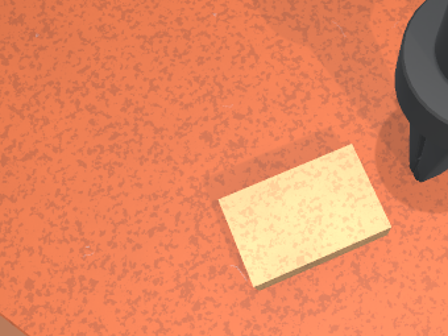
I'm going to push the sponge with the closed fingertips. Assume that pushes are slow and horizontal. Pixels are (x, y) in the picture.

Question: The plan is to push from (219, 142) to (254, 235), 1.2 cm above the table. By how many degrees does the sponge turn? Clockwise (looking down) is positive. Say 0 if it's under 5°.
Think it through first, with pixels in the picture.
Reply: In the picture, it goes mostly down.
The center of mass is at (305, 217).
The push's line passes left of the center of mass.
Pushing down, left of the center of mass, turns it counterclockwise.
Answer: -30
